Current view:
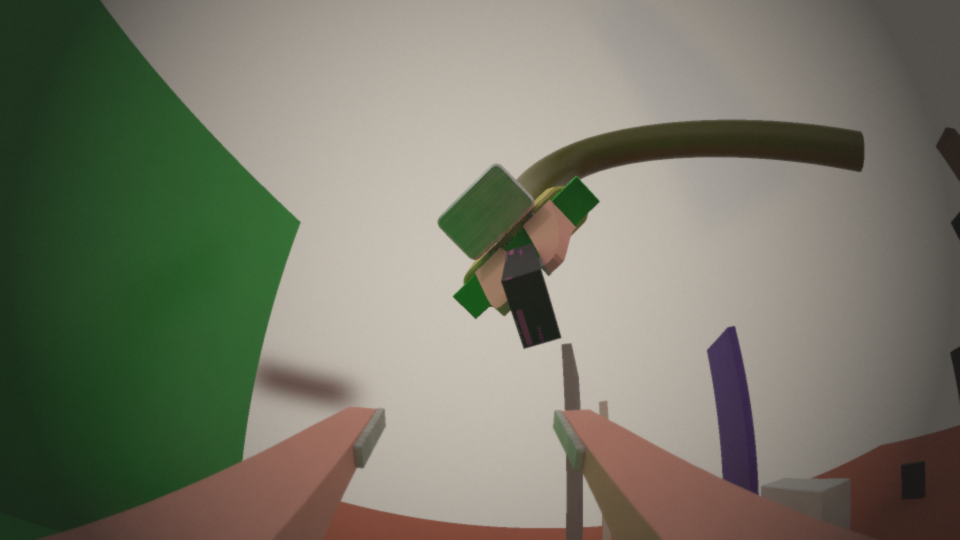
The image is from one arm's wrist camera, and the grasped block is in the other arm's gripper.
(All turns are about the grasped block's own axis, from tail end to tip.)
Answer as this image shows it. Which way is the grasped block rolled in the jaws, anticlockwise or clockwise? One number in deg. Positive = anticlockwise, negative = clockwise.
-26

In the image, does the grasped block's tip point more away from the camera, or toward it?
Toward
